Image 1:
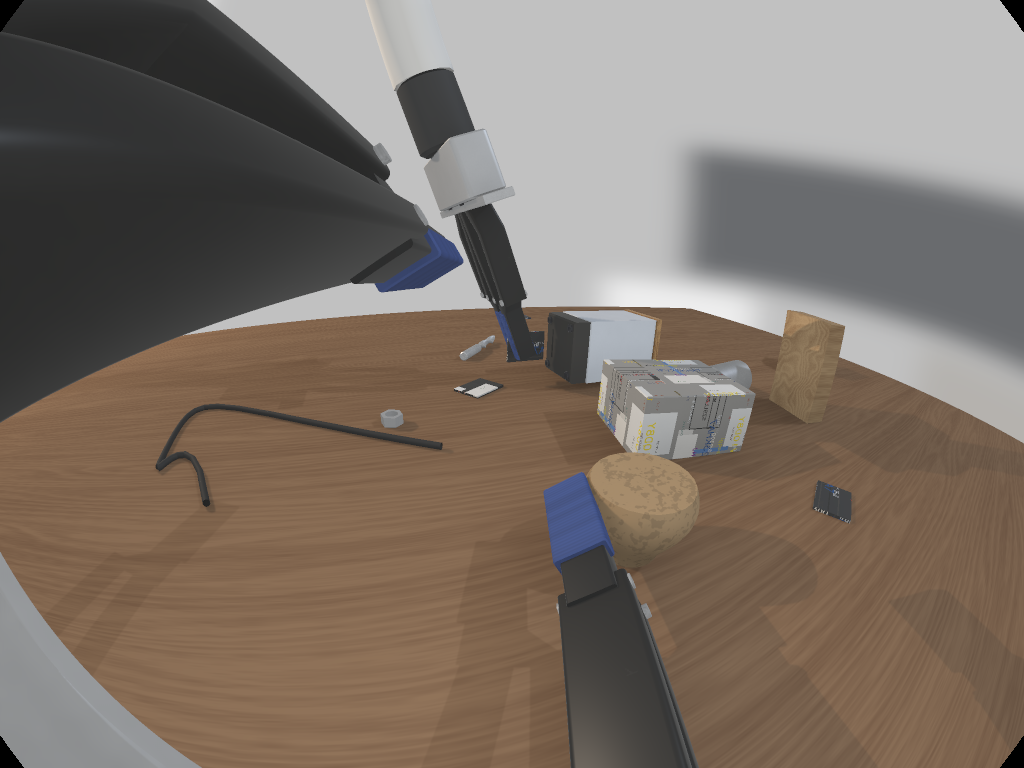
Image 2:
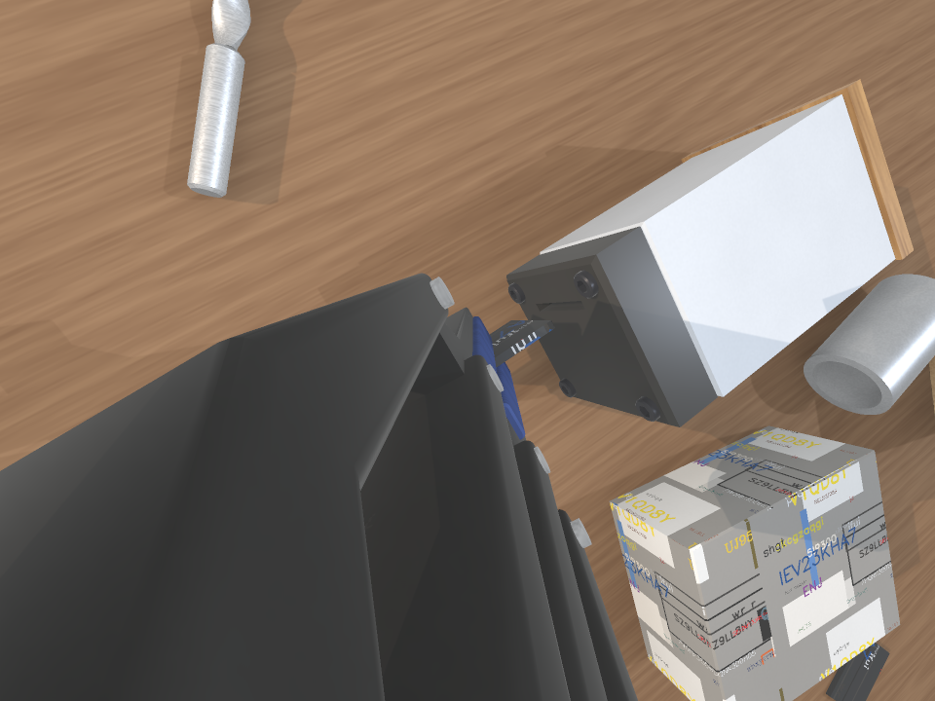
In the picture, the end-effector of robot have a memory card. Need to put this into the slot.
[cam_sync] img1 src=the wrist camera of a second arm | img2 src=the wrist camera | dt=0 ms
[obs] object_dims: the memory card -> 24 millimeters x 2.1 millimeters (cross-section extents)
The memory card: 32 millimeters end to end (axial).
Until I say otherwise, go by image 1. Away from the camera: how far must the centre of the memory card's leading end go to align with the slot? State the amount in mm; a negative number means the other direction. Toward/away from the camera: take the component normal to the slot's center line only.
0

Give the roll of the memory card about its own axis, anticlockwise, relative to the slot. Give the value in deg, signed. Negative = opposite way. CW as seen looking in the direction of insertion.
0

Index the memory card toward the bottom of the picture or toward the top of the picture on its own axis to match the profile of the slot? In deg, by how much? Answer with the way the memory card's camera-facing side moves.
0 degrees

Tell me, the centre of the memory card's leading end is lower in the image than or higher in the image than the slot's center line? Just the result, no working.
lower
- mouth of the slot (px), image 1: (552, 343)
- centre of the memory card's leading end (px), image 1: (543, 345)
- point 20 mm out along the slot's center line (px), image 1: (530, 344)
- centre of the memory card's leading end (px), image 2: (531, 323)
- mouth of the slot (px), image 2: (558, 306)
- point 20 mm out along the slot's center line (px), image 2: (497, 347)
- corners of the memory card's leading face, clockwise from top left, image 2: (511, 319), (551, 319), (555, 327), (515, 326)
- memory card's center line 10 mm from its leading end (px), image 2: (500, 343)
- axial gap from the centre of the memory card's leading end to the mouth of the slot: 8 mm
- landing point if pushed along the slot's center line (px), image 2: (556, 306)
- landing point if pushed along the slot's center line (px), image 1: (552, 344)
